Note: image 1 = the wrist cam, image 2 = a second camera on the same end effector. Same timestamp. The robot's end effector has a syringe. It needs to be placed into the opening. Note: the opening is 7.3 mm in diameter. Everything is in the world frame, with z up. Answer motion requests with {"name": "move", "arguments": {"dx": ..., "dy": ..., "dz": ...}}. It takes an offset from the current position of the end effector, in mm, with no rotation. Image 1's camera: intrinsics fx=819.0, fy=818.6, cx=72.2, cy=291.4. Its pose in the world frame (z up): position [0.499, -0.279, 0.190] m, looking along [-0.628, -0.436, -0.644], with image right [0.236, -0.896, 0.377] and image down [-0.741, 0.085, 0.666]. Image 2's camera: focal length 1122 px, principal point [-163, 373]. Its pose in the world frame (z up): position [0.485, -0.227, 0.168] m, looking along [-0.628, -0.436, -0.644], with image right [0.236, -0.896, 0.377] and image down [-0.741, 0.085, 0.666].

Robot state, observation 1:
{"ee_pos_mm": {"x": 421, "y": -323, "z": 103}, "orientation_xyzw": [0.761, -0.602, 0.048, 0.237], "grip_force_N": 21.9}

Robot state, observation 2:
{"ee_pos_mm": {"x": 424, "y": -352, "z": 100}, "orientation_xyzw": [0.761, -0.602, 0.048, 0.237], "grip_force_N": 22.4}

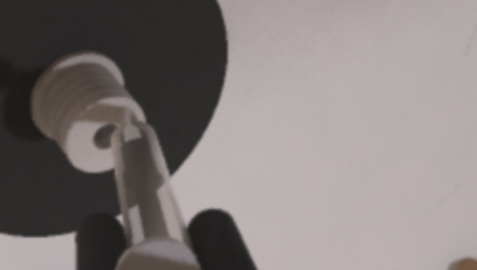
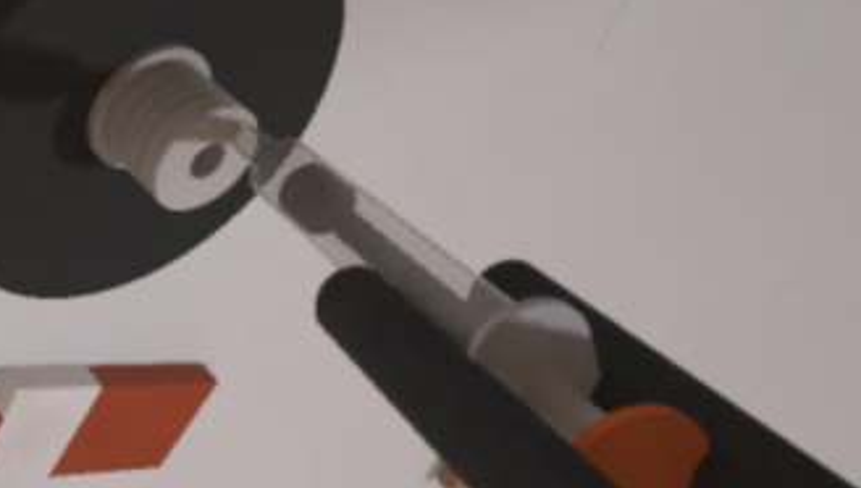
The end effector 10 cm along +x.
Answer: {"name": "move", "arguments": {"dx": 100, "dy": 0, "dz": 0}}
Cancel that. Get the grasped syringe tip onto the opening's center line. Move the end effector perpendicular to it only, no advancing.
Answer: {"name": "move", "arguments": {"dx": -6, "dy": 3, "dz": 0}}
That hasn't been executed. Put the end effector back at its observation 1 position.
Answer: {"name": "move", "arguments": {"dx": -3, "dy": 29, "dz": 3}}
